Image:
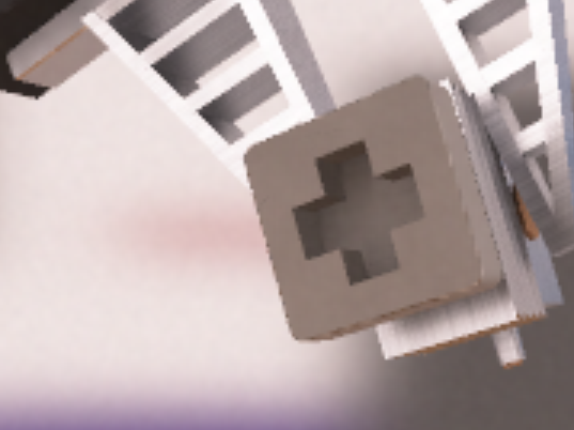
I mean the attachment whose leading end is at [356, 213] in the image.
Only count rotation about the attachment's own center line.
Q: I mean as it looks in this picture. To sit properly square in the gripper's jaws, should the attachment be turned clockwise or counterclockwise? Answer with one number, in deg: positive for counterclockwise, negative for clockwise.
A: 9
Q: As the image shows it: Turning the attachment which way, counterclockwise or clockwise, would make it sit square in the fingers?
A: Counterclockwise
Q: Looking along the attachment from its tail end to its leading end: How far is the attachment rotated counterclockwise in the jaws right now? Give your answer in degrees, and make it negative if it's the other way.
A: 9
